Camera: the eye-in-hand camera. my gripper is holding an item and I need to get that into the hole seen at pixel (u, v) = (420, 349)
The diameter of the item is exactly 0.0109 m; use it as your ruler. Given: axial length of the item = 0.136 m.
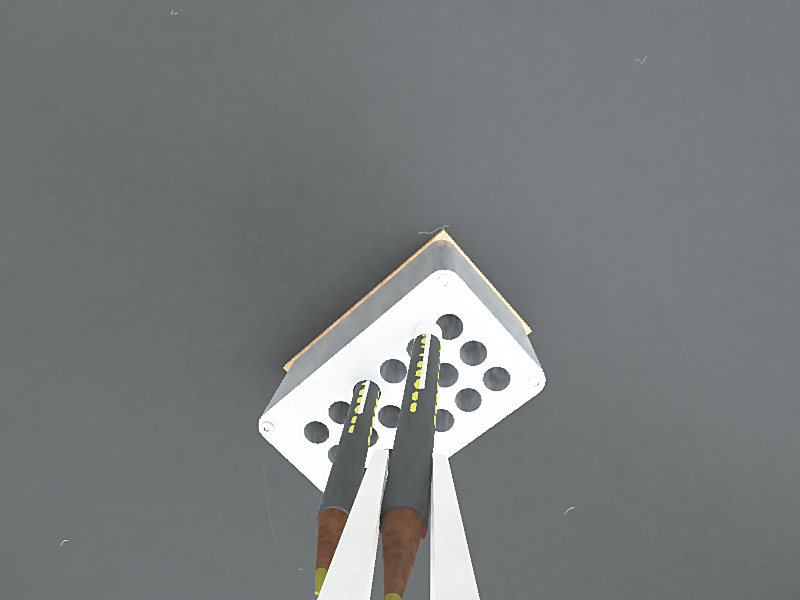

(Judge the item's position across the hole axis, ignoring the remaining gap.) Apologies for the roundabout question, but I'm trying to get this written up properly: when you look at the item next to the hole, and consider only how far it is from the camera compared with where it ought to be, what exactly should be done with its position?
Move it farther from the camera
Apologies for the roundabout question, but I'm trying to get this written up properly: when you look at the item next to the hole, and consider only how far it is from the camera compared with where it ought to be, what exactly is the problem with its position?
It's too close to the camera
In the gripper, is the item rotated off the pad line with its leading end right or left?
right
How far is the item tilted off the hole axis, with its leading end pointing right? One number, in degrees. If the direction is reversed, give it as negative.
2.4
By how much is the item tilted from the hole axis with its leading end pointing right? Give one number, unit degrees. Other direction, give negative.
2.4
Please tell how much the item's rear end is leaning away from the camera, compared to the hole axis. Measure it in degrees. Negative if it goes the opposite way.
1.0
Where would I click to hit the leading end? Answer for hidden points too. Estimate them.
[428, 332]
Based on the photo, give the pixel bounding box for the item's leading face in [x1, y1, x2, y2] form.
[418, 322, 439, 342]
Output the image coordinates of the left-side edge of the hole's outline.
[406, 349]
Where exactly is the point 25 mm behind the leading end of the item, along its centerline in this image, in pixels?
[425, 358]
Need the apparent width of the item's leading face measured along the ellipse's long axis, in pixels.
22
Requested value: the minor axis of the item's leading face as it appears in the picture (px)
20
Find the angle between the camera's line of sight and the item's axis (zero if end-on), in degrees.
22.5
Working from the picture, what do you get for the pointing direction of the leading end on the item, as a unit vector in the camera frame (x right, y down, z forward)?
[0.10, -0.32, 0.94]
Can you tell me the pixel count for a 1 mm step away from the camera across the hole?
2.2
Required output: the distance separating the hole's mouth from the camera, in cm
22.5 cm
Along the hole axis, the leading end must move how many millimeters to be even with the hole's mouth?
0 mm
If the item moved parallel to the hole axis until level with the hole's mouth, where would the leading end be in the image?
[428, 332]
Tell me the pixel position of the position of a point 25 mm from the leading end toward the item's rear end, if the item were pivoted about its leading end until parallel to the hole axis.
[428, 357]
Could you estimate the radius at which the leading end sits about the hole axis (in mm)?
8
